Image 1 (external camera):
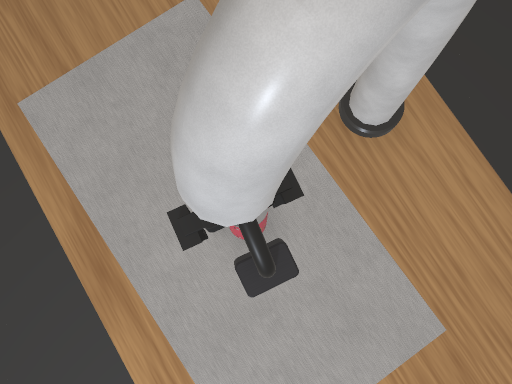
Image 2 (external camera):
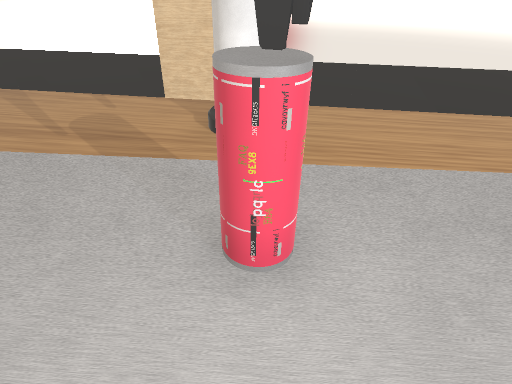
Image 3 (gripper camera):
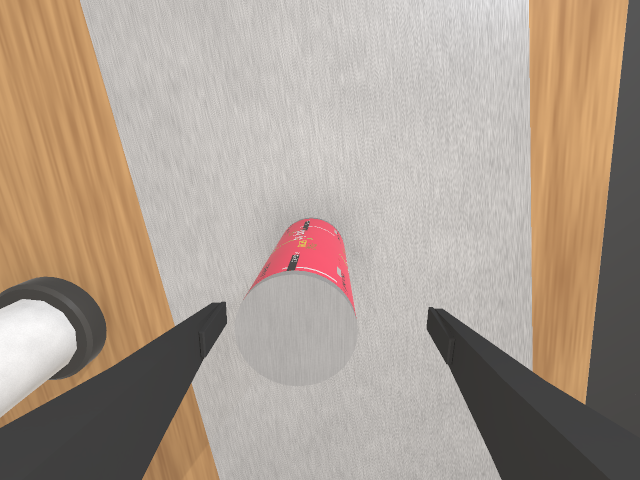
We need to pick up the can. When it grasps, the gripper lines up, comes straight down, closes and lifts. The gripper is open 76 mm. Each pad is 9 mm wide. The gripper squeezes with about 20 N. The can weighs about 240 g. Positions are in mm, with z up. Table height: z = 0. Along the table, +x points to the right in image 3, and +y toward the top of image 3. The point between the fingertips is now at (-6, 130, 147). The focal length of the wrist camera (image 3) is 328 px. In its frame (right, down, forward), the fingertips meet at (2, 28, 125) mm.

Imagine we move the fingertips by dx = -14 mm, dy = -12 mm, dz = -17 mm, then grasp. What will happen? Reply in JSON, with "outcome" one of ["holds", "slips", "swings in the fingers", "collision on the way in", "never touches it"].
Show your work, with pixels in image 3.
Open fingertips: (208, 319) and (381, 324)
Their height above the table: 130 mm
Way in: clear.
The fingers overlap it by 4 mm from their tips.
Width at the pads: 52 mm
Once gripped, the pads press on it head-on.
Weight: about 240 g
Center of mass: (306, 277), 3 mm horizontally from the middle of where it's gripped
The pads can hold that.
Answer: {"outcome": "holds"}

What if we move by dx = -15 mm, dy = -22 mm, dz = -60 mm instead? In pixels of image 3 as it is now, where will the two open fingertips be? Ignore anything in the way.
(235, 299) and (366, 303)

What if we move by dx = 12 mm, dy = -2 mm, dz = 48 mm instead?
(215, 409) and (536, 420)
